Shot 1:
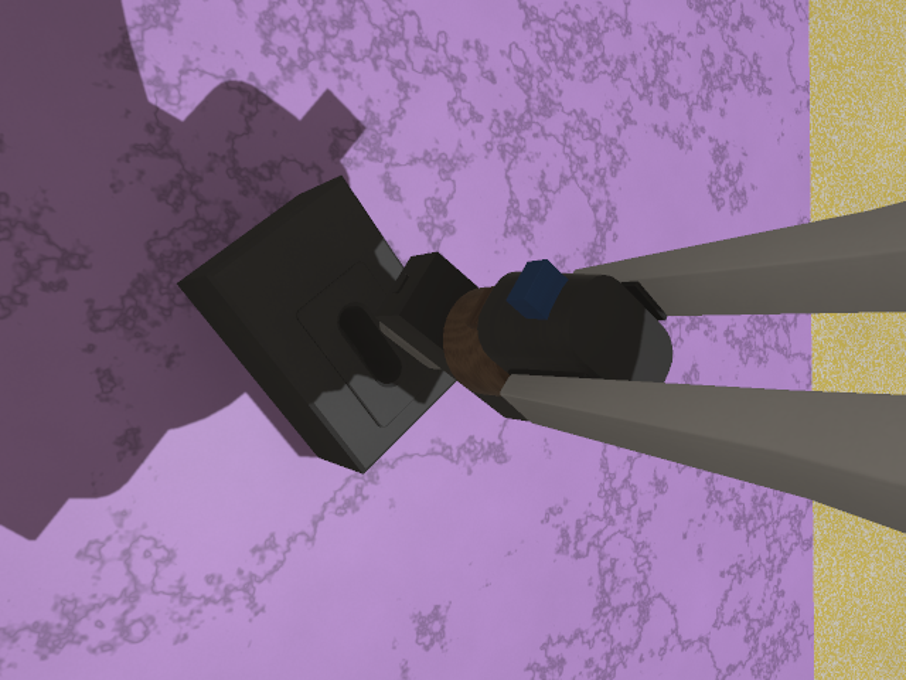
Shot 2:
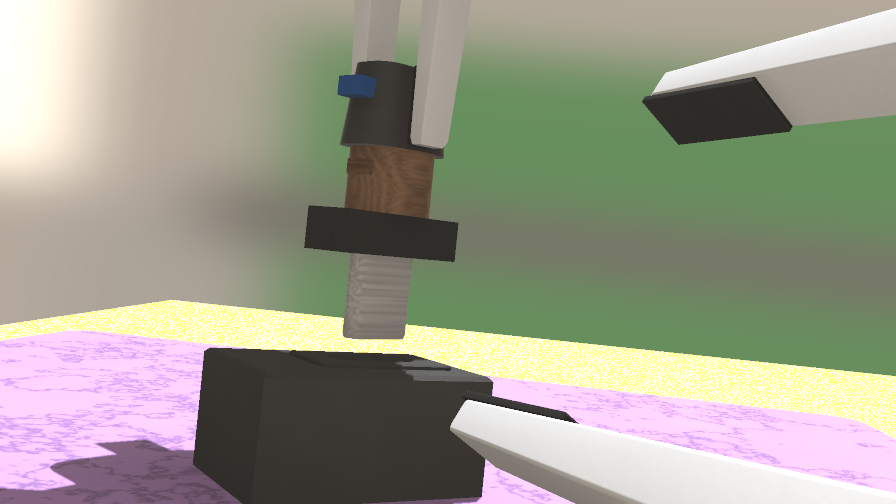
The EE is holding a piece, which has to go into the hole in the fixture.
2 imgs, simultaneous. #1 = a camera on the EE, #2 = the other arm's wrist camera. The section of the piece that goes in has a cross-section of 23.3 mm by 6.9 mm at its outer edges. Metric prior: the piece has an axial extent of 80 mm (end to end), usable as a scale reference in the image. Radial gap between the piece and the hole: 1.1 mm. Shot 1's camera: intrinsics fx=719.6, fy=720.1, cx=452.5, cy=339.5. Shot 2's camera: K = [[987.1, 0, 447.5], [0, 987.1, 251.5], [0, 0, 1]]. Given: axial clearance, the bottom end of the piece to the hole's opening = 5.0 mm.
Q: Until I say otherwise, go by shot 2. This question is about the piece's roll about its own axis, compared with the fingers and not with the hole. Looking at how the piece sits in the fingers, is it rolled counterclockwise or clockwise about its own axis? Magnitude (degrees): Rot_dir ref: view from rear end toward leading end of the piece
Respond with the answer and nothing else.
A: counterclockwise, 4 deg
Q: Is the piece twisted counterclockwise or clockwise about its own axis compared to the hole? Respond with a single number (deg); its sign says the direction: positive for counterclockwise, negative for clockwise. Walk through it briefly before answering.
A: Across its leading end, its midline runs from (366, 336) to (381, 339)
Matched to the hole, that would run from (368, 336) to (378, 339)
So it's rolled about 17° counterclockwise
=> +17
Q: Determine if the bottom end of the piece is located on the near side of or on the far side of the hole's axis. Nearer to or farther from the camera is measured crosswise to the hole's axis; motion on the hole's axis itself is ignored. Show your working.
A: Shot 2: leading end at (373, 337), hole at (370, 358)
Shot 1: leading end at (410, 340), hole at (372, 345)
Let g be the gap along the axis, d the offset away from shot 2's camera, and s the offset to the right in shot 2
s ≈ 0.3 mm
In shot 2 it looks 6.1 mm out along the axis: 0.99 g + 0.12 d = 6.1
In shot 1 it looks 10.4 mm out along the axis: 0.45 g + 0.87 d + 0.19 s = 10.4
Solving: g = 5.0 mm, d = 9.3 mm
=> far side
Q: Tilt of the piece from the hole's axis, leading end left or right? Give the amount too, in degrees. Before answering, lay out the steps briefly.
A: Leading end at (373, 337)
50 mm back along its center line: (390, 171)
If it were straight, that would be at (390, 171)
The difference has a component of 0.0 px left
At about 3.36 px/mm, that's 0.0 / 3.36 = 0.0 mm
Its rear end leans asin(0.0 / 50) = 0° that way
=> 0 deg
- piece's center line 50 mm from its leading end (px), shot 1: (522, 341)
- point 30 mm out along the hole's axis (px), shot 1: (428, 346)
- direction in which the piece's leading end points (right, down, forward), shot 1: [-0.54, 0.00, 0.84]
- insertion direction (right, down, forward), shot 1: [-0.54, 0.00, 0.84]
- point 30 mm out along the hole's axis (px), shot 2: (381, 254)
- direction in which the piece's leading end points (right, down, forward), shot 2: [-0.10, 0.99, 0.00]
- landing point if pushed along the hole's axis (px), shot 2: (372, 354)
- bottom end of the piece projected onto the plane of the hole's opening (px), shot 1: (402, 340)
